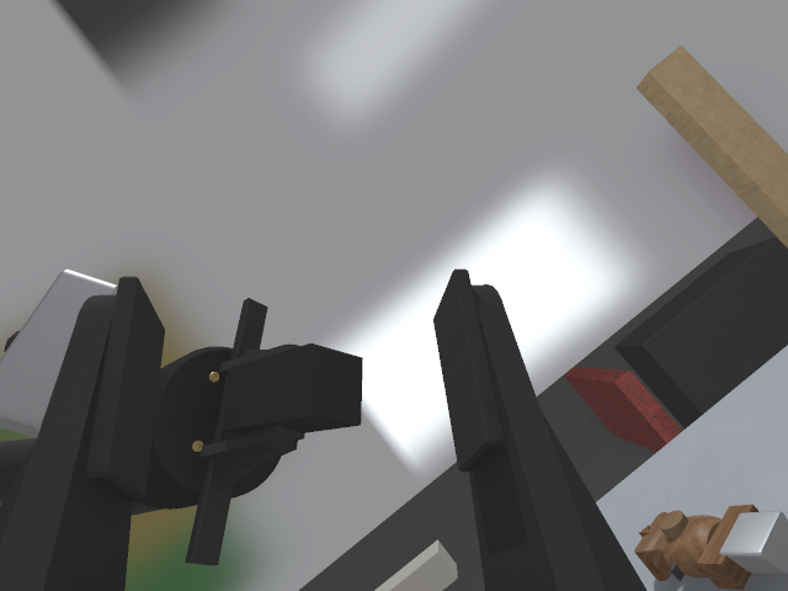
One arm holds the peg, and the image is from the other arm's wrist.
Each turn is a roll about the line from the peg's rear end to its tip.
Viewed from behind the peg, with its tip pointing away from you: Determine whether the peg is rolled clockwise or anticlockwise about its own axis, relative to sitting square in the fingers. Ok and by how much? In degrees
clockwise, 9°
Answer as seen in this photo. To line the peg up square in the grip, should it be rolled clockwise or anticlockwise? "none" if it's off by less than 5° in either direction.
clockwise
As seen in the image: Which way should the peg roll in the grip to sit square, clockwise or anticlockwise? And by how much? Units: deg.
clockwise, 9°
